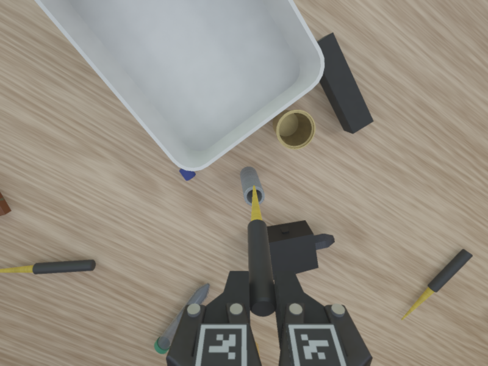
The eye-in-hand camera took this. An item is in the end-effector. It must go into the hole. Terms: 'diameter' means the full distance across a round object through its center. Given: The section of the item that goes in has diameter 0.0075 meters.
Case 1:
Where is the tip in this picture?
(254, 186)

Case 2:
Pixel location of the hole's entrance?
(254, 196)

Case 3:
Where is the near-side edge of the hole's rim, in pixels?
(252, 189)

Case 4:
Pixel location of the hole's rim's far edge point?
(256, 203)

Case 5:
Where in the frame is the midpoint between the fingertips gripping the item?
(261, 284)

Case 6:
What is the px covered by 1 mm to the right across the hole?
1.3

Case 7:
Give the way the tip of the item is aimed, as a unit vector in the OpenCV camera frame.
[0.00, -0.46, 0.89]

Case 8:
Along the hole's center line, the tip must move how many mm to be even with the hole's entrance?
6.3 mm

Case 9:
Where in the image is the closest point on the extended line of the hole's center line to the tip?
(255, 199)

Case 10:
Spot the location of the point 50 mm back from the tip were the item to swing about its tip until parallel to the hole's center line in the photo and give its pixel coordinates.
(262, 215)

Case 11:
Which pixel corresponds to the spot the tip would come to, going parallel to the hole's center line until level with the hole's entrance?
(253, 183)

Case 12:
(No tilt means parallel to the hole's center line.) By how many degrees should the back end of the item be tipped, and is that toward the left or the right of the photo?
6°, toward the right.

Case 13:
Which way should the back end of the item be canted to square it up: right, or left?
It should be canted right.

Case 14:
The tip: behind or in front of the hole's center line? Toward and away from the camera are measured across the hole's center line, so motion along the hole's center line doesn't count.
in front

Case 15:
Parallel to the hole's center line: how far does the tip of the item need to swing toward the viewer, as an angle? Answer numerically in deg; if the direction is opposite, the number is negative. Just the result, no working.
-7

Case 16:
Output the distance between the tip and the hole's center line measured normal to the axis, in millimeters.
10.7 mm
